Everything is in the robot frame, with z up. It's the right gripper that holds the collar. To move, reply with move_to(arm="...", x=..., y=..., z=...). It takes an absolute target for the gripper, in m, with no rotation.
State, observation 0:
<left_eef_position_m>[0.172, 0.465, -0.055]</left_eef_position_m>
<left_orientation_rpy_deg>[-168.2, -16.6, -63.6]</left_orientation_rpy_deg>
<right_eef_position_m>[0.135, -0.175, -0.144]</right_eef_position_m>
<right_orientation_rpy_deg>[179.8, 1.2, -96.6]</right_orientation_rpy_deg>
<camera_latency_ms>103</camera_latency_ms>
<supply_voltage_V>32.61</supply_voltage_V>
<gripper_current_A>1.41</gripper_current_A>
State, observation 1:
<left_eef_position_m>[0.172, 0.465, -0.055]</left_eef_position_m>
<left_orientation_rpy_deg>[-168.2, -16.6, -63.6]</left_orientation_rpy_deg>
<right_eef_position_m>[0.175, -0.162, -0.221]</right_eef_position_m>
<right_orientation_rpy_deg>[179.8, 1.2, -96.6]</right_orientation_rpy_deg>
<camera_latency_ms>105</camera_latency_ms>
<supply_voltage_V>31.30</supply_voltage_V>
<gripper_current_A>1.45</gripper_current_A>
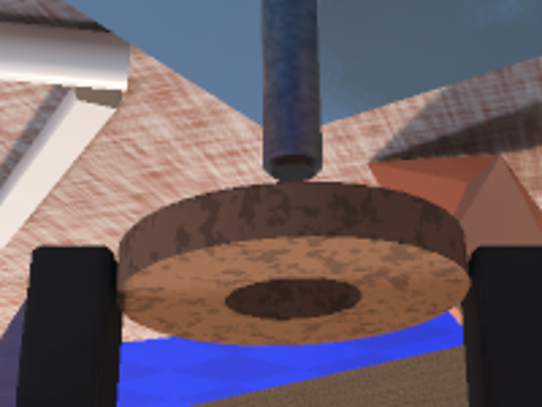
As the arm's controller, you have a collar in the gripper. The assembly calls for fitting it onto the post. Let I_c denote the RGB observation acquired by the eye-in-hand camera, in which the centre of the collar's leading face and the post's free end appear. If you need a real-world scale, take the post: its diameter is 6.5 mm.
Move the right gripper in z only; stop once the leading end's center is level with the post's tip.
move_to(arm="right", x=0.175, y=-0.162, z=-0.229)
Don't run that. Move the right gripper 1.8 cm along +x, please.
move_to(arm="right", x=0.193, y=-0.162, z=-0.221)
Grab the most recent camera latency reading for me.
105 ms
